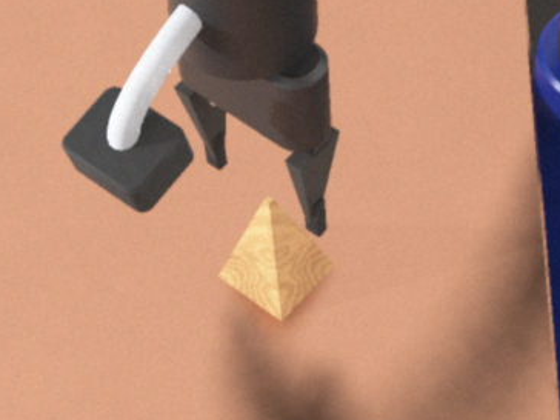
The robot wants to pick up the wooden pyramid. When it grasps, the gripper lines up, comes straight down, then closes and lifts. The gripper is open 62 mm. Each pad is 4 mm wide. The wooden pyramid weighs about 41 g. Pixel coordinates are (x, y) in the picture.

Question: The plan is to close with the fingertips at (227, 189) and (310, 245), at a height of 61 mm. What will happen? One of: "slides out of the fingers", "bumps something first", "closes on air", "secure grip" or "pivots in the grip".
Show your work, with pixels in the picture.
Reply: Way in: clear.
The fingers overlap it by 15 mm from their tips.
Width at the pads: 12 mm
Once gripped, the pads press on it about 15° from head-on.
Weight: about 41 g
Center of mass: (274, 252), 2 mm horizontally from the middle of where it's gripped
The pads can hold that.
Answer: secure grip
